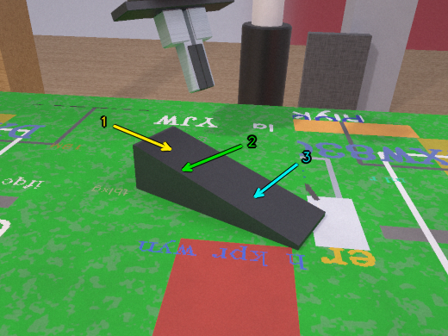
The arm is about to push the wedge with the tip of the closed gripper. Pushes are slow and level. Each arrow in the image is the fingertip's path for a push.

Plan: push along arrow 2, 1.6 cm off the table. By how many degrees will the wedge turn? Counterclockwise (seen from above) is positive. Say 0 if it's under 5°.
28
